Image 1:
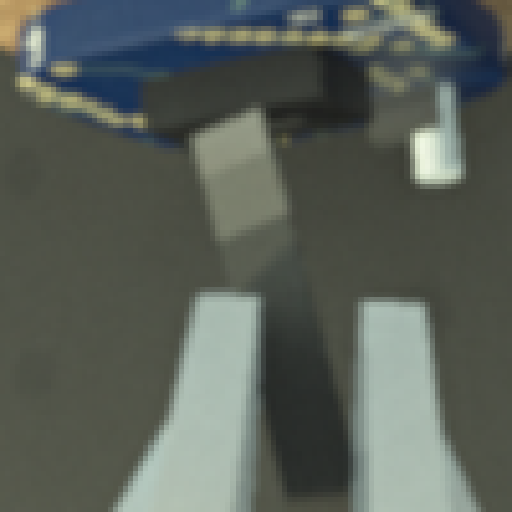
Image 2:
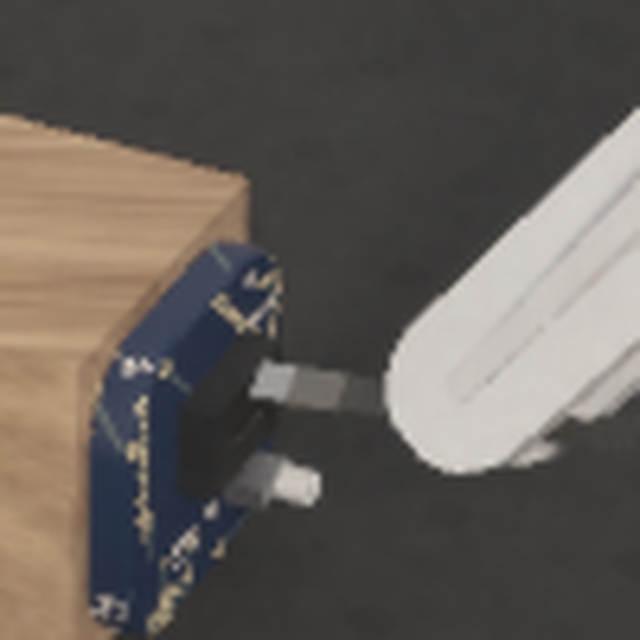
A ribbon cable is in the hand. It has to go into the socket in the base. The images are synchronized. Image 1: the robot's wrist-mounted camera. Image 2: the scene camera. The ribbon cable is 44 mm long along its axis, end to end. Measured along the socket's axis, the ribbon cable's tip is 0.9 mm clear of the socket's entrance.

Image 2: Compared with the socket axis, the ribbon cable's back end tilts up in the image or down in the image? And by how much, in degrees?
up, 7°
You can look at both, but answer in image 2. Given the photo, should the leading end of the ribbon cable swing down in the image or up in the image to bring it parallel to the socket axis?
up
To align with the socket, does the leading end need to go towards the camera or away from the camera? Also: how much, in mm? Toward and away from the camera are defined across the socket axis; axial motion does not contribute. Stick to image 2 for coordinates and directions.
away, 3.7 mm
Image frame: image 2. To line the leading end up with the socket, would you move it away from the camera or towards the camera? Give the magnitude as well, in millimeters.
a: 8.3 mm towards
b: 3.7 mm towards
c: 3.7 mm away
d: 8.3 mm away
c
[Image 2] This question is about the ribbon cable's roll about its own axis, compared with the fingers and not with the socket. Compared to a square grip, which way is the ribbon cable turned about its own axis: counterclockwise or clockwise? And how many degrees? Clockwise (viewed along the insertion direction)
counterclockwise, 27°
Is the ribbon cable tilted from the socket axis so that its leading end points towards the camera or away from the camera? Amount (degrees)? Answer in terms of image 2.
towards, 9°
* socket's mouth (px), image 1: [259, 127]
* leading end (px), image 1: [226, 123]
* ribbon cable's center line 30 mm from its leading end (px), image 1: [312, 450]
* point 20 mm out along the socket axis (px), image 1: [275, 342]
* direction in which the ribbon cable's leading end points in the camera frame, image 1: [-0.25, -0.93, 0.28]
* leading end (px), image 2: [256, 380]
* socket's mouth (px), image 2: [248, 421]
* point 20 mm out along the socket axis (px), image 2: [408, 466]
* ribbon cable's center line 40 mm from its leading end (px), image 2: [603, 431]
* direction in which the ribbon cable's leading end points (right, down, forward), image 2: [-0.97, -0.17, 0.20]
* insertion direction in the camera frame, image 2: [-0.89, -0.30, 0.34]
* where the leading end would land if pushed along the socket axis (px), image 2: [249, 378]
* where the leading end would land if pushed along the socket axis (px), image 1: [226, 114]
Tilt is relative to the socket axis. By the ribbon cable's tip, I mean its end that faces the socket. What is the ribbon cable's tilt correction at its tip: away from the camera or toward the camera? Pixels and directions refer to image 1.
The tip needs 6° toward the camera.
